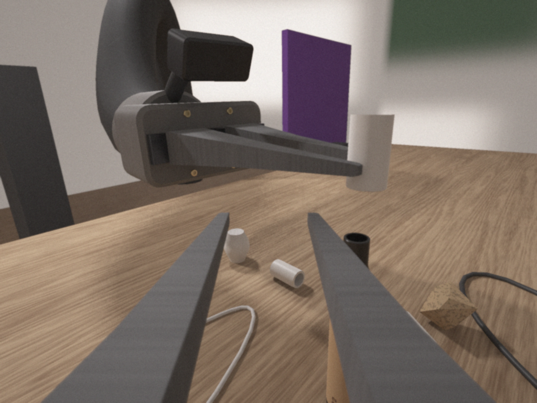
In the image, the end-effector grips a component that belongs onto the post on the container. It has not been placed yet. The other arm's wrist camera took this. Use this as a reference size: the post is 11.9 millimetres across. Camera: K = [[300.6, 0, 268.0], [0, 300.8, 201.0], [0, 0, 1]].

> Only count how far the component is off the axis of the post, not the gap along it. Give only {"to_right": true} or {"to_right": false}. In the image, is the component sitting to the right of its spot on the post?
{"to_right": true}
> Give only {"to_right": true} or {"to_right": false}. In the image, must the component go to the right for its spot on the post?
{"to_right": false}
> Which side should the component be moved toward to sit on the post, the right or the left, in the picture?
left
